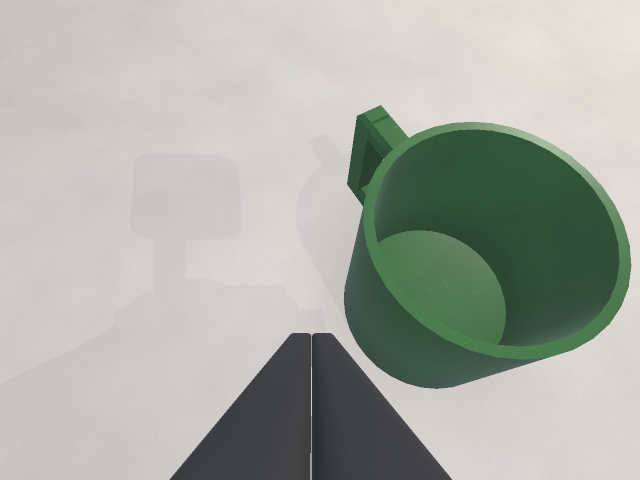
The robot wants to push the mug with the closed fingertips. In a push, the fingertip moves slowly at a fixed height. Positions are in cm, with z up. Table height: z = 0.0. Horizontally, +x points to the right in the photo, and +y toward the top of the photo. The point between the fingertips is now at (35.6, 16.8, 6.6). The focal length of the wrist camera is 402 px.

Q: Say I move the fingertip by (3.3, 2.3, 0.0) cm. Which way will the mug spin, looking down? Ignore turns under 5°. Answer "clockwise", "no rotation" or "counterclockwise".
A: no rotation
